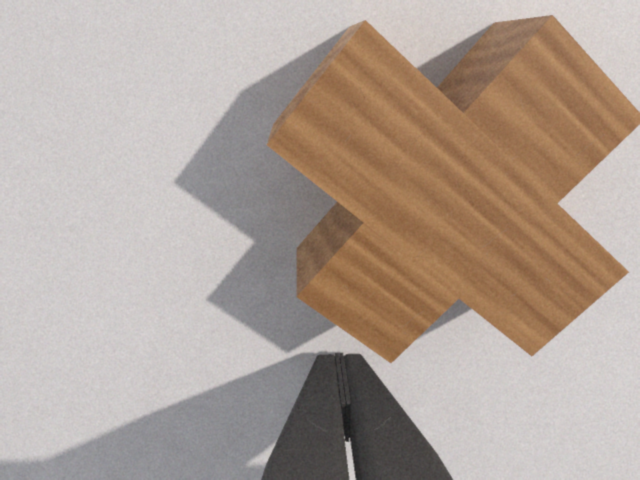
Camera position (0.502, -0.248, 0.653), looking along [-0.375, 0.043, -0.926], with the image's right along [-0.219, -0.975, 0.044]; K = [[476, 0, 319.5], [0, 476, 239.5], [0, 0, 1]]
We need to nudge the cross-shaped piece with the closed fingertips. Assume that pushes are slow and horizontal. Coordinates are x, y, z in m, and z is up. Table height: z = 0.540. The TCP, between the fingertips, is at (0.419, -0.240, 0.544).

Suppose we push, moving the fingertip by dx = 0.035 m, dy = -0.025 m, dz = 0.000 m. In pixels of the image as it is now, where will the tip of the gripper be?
(406, 235)

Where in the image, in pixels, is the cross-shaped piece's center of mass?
(442, 194)

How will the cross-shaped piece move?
It slides along with almost no turn.

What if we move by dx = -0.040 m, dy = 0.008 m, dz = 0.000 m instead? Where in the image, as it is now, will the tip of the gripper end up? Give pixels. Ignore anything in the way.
(339, 478)
